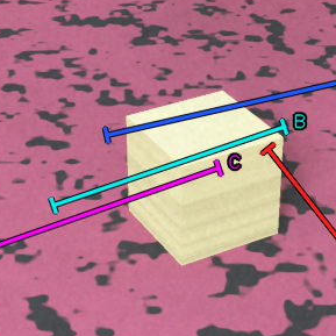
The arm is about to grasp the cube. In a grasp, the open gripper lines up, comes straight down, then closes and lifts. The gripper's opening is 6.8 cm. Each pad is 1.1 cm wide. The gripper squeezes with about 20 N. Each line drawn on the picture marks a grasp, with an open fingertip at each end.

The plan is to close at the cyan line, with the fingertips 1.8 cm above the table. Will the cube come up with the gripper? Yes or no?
Yes
